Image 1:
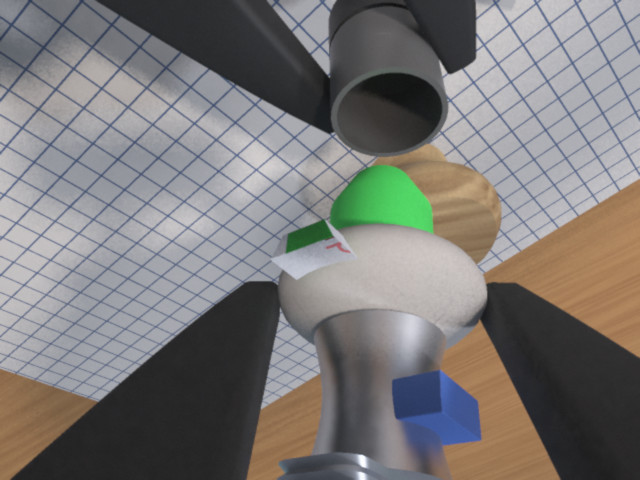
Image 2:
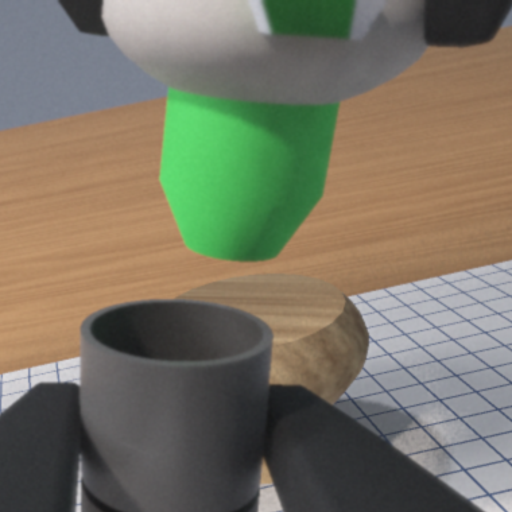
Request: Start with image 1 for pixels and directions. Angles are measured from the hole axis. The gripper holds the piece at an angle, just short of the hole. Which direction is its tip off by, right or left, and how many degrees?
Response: Right, 5 degrees
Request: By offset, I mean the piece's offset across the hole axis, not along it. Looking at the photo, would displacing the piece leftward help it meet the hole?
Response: No
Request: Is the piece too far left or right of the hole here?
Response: left
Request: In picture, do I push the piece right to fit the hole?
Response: Yes
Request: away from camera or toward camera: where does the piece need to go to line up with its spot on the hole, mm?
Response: toward camera, 12.8 mm
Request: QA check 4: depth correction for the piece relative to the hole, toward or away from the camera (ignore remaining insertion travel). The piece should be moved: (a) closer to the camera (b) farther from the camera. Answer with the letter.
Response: a
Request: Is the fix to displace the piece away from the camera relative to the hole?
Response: No
